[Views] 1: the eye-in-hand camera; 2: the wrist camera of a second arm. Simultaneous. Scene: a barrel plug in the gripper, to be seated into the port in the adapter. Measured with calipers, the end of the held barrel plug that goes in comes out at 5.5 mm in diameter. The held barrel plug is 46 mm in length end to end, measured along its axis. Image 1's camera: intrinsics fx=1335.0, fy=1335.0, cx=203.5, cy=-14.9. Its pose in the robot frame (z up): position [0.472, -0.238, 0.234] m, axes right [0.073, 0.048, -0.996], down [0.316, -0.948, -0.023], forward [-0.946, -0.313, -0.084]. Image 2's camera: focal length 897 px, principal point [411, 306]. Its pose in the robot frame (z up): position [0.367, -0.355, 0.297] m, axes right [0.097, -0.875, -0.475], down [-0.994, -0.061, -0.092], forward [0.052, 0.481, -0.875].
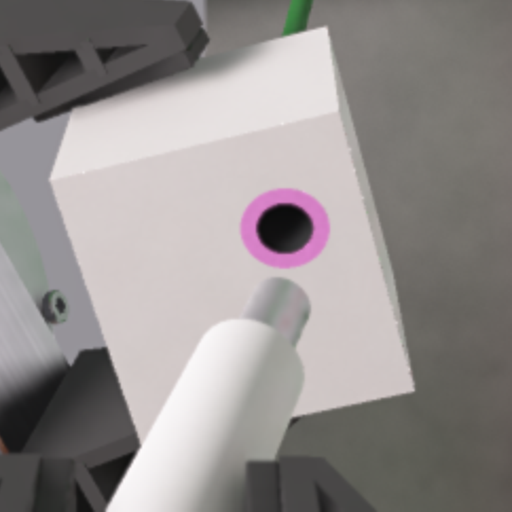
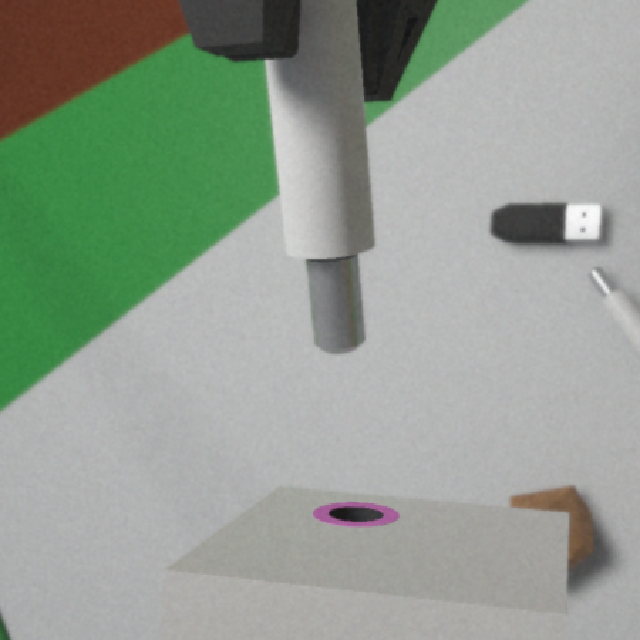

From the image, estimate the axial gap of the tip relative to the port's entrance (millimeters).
17.8

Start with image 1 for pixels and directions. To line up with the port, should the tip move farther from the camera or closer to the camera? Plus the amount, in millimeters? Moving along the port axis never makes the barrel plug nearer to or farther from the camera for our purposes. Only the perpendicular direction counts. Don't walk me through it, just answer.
2.5 mm farther

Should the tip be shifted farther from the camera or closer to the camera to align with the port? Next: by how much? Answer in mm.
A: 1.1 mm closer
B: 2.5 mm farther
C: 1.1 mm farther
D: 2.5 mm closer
B

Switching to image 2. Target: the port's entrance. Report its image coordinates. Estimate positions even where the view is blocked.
[356, 514]

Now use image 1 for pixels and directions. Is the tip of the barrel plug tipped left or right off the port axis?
right

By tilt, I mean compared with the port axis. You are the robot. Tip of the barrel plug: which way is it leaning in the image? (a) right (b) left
a

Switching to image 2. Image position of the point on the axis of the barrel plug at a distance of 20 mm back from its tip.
[322, 160]

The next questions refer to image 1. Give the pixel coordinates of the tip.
[283, 299]

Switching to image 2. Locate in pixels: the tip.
[340, 347]

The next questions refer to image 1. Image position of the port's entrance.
[284, 228]

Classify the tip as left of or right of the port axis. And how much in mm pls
0.4 mm left

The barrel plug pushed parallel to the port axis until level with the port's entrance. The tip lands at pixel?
[280, 207]

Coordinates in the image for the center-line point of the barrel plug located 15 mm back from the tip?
[236, 396]

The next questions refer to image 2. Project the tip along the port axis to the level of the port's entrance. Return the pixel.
[334, 511]

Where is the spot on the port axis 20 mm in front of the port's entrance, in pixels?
[363, 328]

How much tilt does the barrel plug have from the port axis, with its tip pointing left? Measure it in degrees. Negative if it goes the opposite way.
-7

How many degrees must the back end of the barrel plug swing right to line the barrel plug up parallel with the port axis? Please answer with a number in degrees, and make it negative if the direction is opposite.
7

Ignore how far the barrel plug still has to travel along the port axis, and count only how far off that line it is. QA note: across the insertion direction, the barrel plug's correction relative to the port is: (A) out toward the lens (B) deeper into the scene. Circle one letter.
A

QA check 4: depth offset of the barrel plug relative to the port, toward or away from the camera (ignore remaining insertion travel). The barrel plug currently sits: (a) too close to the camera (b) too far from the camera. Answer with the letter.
b
